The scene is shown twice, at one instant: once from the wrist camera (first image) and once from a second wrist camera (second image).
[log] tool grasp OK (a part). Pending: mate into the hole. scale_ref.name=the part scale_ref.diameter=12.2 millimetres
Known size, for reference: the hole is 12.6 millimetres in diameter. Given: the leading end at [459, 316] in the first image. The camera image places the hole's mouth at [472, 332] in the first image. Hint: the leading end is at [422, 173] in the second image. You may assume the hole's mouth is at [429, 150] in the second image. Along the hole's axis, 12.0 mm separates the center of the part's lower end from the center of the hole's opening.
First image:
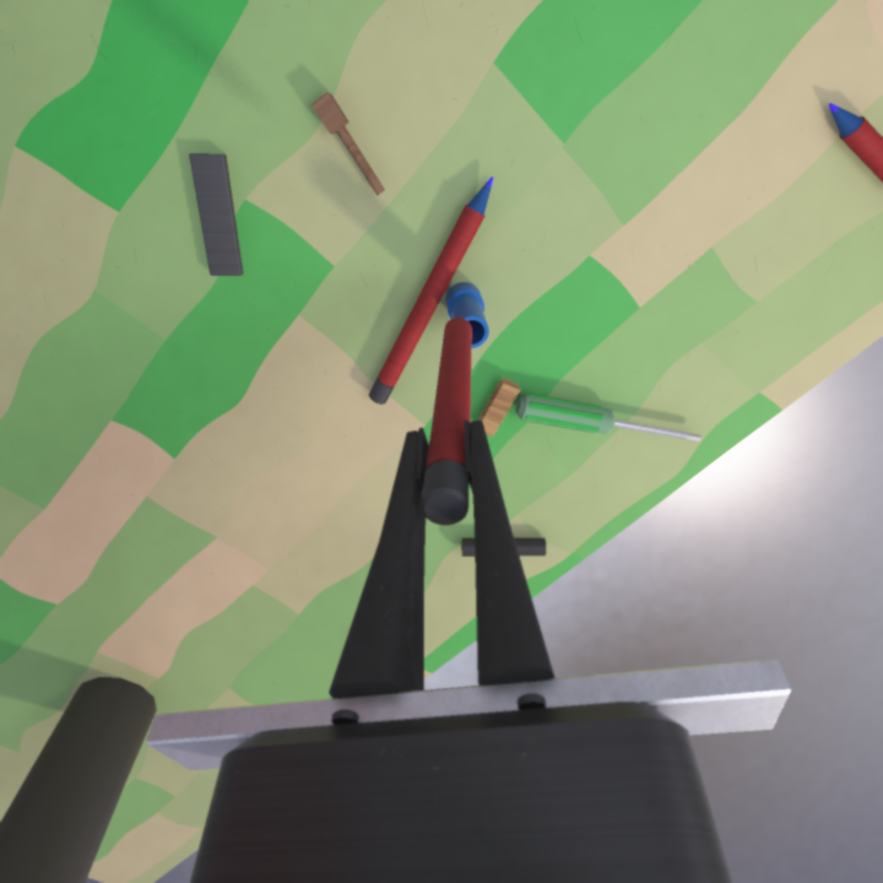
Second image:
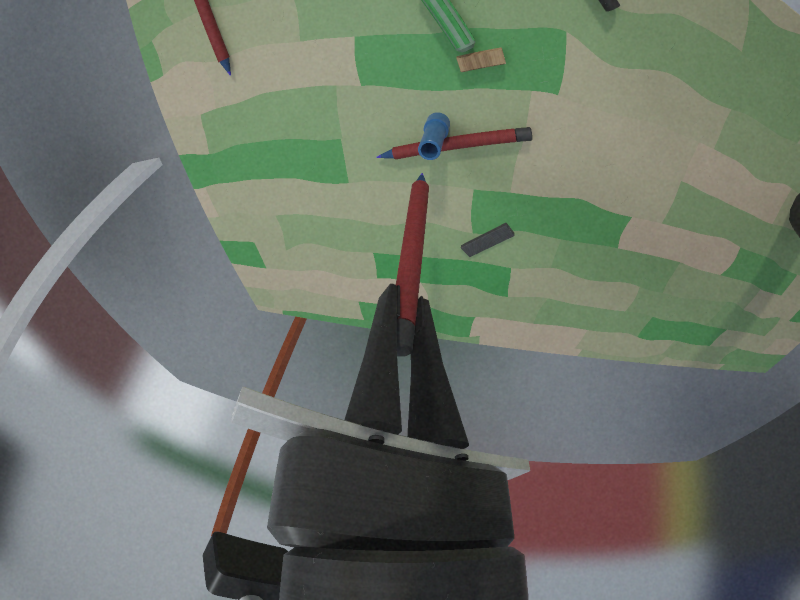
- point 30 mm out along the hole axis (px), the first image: [477, 354]
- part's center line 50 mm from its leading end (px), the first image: [455, 360]
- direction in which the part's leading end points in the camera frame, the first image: [0.05, -0.53, 0.85]
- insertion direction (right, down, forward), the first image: [-0.04, -0.50, 0.87]
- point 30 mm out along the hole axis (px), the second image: [422, 169]
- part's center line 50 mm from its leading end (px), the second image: [416, 216]
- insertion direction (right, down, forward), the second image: [0.21, -0.77, 0.60]
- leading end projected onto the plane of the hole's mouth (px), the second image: [424, 165]
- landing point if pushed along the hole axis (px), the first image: [457, 308]
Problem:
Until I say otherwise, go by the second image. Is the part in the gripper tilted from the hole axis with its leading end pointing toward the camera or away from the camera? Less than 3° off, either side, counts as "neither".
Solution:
neither
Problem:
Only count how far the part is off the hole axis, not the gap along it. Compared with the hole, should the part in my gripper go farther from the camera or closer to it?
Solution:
It should go closer to the camera.
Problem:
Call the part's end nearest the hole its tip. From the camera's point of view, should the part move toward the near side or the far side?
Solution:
Toward the near side.
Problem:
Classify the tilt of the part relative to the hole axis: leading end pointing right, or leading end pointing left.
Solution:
left
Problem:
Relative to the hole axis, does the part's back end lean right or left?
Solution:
right
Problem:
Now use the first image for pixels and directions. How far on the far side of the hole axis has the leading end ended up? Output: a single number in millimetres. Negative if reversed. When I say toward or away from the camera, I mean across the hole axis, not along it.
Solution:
-13.3
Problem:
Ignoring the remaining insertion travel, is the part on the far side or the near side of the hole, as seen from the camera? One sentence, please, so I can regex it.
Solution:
It is on the near side.
